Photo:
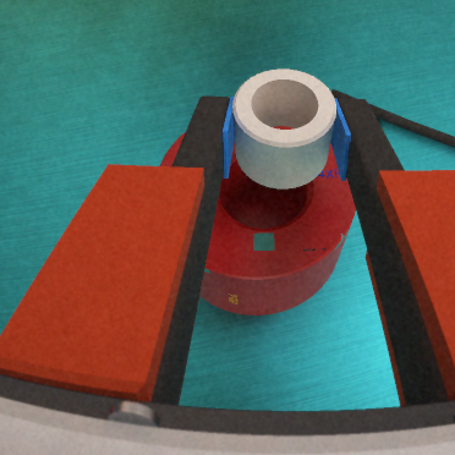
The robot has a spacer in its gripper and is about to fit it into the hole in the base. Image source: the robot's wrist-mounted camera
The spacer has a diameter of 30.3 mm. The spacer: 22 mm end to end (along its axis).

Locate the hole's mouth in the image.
(263, 186)
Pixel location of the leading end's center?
(281, 149)
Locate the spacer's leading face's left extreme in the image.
(235, 147)
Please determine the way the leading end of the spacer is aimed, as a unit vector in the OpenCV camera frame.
[0.04, 0.66, 0.75]
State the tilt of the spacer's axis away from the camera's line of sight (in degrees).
36.3
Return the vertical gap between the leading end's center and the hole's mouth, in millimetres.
14.8
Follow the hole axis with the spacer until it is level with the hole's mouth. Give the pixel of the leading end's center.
(280, 174)
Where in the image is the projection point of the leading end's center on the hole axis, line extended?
(263, 161)
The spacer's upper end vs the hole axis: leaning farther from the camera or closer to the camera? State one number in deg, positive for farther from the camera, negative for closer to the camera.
-0.4
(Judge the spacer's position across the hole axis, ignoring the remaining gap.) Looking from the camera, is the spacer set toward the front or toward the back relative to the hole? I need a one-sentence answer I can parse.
It is set toward the back.
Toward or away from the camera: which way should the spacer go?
Toward the camera
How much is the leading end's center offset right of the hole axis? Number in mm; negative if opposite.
5.7
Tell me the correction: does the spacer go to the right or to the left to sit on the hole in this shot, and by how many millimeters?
To the left, 5.7 millimeters
